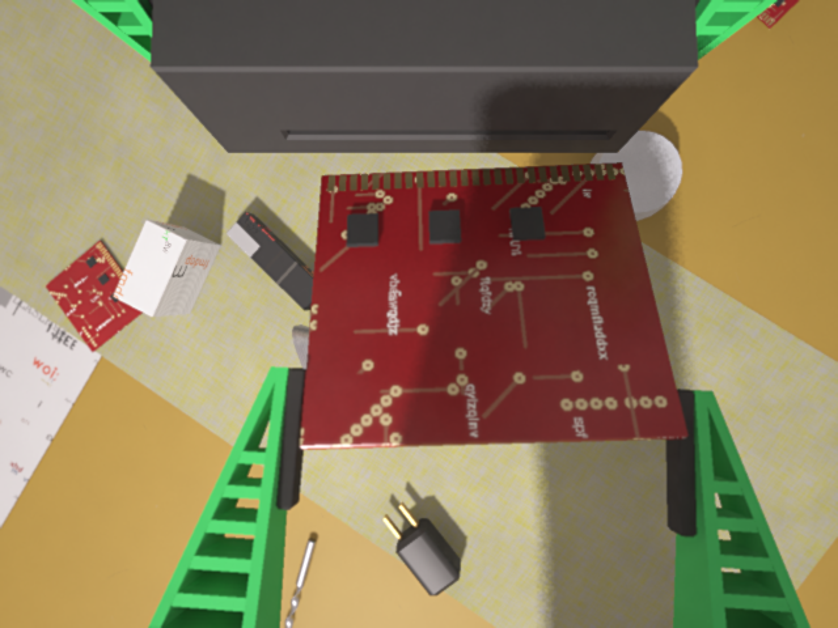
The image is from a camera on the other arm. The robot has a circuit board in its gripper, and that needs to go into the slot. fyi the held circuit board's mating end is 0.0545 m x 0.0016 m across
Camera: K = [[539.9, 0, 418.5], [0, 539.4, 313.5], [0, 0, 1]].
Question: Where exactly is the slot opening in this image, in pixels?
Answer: (448,135)

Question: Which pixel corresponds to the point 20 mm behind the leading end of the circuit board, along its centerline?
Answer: (477,264)

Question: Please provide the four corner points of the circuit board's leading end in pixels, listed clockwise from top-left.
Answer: (325,174), (617,161), (615,167), (327,180)

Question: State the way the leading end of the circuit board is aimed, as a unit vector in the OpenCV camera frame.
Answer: [-0.02, -0.90, 0.44]

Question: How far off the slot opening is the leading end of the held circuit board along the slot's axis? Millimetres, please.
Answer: 4.2 mm

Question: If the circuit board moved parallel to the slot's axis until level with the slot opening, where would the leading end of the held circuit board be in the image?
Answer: (470,149)

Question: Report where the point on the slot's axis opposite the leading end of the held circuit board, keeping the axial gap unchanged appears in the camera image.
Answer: (448,158)

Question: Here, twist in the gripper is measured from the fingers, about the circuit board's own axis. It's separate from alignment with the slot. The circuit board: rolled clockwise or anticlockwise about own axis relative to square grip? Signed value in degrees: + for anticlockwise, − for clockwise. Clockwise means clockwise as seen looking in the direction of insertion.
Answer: 1

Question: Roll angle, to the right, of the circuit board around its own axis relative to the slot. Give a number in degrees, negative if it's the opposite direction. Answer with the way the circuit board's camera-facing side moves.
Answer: -2

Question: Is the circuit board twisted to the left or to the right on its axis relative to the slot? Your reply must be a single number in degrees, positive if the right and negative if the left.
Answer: -2

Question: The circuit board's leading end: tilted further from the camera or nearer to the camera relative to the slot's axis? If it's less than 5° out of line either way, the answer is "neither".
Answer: Further

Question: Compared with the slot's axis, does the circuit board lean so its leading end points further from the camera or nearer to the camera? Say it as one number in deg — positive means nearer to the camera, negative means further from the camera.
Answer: -21

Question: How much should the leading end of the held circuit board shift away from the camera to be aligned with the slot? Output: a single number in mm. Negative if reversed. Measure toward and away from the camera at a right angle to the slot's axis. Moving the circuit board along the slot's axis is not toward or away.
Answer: -6.3

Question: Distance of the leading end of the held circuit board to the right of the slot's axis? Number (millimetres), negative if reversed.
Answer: 3.9

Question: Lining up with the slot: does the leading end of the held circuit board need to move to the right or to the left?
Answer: Left
